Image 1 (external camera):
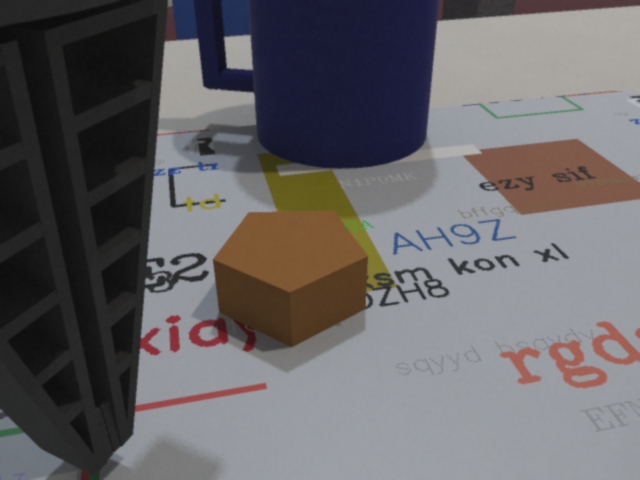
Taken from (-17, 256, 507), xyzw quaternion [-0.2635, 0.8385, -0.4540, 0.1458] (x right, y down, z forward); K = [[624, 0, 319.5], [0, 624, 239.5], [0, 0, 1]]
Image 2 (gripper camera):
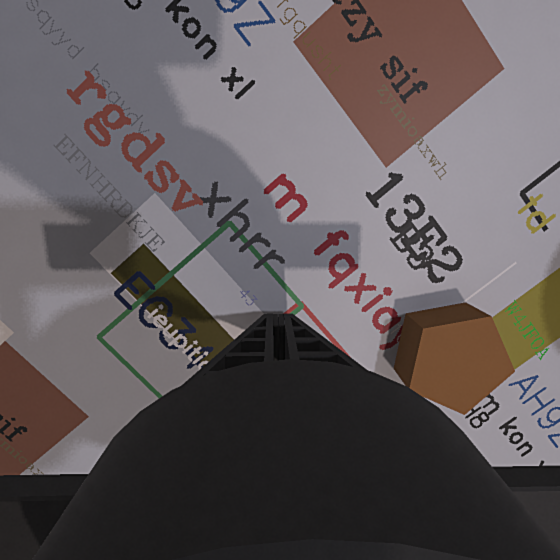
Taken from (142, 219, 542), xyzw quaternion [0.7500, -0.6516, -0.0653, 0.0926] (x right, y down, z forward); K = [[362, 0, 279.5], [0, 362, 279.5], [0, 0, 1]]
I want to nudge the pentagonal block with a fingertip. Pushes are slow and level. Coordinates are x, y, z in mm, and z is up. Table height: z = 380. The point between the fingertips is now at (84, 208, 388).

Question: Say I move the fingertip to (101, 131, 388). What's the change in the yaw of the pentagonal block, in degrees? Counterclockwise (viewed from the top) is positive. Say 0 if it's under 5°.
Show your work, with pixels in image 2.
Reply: The push goes from (278, 330) to (452, 316).
In image 2, it goes mostly right.
The center of mass is at (449, 355). Projected to the push's height, it's at (446, 352).
The push's line passes above the center of mass.
Pushing right, above the center of mass, turns it clockwise.
Answer: -40

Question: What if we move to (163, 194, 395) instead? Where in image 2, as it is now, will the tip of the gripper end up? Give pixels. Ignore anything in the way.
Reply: (345, 149)

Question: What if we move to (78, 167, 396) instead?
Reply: (369, 362)

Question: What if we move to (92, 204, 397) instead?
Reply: (290, 320)

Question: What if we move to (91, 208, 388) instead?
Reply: (280, 314)
